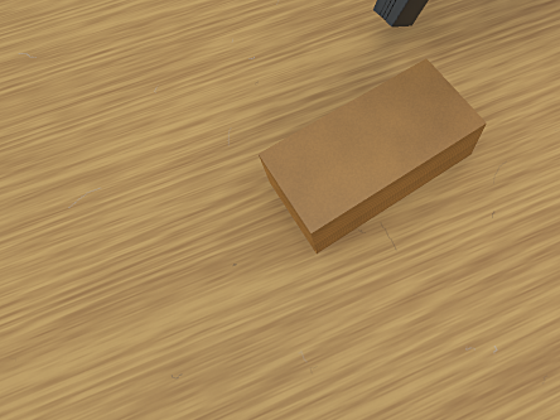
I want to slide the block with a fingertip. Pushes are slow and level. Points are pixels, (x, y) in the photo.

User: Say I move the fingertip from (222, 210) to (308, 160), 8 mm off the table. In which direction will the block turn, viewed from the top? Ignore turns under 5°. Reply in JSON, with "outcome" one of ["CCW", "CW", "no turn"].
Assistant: {"outcome": "CW"}
